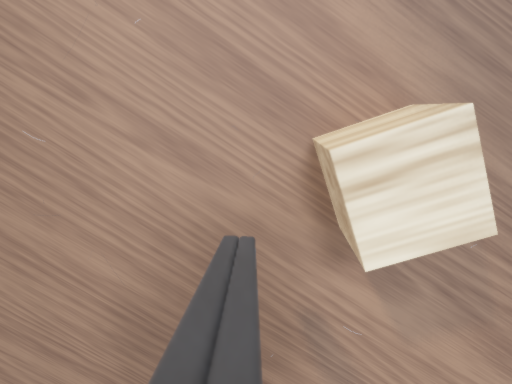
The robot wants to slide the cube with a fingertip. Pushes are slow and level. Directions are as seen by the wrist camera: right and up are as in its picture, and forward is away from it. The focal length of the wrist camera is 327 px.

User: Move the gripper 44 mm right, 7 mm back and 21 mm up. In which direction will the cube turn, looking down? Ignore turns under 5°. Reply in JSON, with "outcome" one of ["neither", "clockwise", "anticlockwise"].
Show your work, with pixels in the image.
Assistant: The push goes from [239, 241] to [360, 185].
In the image, it goes mostly right.
The center of mass is at [390, 179]. Projected to the push's height, it's at [408, 189].
The push's line passes above the center of mass.
Pushing right, above the center of mass, turns it clockwise.
Answer: {"outcome": "clockwise"}
